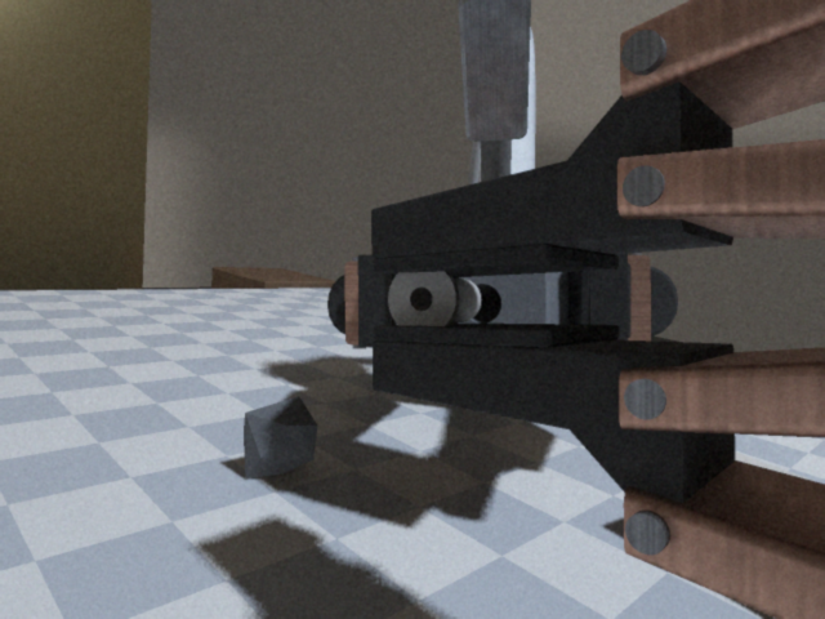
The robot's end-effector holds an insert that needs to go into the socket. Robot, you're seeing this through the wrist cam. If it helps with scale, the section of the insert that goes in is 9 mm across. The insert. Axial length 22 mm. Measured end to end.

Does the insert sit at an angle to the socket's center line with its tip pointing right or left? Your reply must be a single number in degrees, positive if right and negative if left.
0
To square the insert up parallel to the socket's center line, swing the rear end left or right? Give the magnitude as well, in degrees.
0°
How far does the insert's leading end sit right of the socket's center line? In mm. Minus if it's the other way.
0.2
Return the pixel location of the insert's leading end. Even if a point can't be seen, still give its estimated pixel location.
(459, 300)
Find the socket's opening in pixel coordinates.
(482, 303)
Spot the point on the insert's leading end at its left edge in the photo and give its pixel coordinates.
(438, 300)
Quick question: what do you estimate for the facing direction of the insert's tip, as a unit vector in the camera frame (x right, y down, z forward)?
[0.37, -0.01, 0.93]
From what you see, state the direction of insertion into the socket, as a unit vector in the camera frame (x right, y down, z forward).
[0.37, -0.01, 0.93]
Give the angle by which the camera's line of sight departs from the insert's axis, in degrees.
17
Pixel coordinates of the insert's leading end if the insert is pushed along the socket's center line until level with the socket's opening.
(482, 301)
